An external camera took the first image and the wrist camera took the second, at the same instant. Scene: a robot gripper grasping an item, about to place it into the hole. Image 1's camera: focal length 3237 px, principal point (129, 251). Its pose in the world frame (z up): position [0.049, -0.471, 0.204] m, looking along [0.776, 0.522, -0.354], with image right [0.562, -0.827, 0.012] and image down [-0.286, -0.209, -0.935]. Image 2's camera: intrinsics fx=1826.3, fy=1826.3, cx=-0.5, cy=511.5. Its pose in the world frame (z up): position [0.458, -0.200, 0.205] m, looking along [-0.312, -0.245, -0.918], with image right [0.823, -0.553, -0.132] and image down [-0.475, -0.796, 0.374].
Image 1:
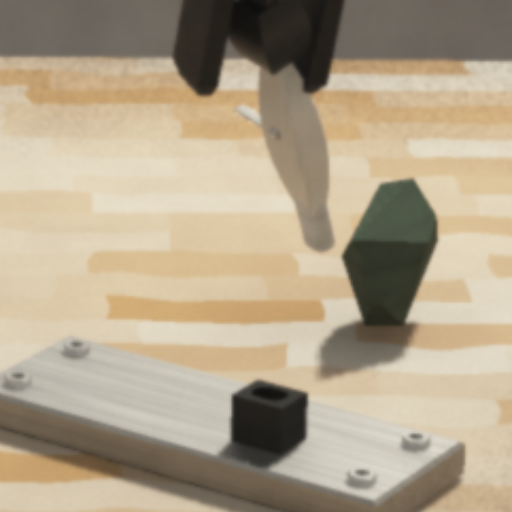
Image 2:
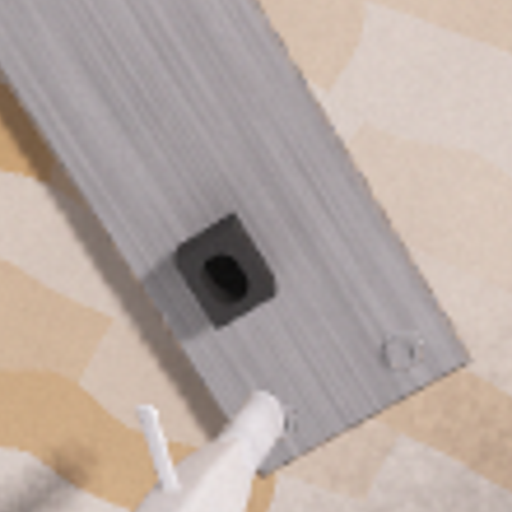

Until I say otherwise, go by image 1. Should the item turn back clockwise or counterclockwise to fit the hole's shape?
counterclockwise

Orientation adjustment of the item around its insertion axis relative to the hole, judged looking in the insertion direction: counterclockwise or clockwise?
counterclockwise

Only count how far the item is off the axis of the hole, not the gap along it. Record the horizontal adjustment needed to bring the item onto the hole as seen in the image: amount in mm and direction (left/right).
7 mm left

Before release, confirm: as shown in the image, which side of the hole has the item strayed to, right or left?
Right

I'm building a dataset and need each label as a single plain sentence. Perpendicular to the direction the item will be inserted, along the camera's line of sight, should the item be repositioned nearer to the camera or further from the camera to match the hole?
It should be repositioned further from the camera.

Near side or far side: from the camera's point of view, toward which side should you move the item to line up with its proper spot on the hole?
Far side

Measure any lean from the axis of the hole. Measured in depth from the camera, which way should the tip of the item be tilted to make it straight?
Toward the camera

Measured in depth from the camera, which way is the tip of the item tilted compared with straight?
Away from the camera

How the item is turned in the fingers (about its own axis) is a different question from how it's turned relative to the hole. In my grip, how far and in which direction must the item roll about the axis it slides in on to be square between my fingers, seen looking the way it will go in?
18.8° clockwise

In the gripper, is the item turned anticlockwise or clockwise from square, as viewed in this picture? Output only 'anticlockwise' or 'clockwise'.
anticlockwise

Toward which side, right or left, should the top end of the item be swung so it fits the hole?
right
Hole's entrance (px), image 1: (269, 393)
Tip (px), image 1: (320, 242)
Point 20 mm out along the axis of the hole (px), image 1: (273, 269)
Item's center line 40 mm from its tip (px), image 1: (269, 33)
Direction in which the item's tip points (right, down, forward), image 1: [0.21, 0.71, 0.67]
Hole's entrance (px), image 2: (224, 279)
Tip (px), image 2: (264, 412)
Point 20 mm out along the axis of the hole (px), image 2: (220, 333)
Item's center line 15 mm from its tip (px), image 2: (204, 501)
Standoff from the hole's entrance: 26 mm
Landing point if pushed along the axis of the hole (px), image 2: (264, 335)
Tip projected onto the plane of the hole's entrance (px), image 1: (314, 404)
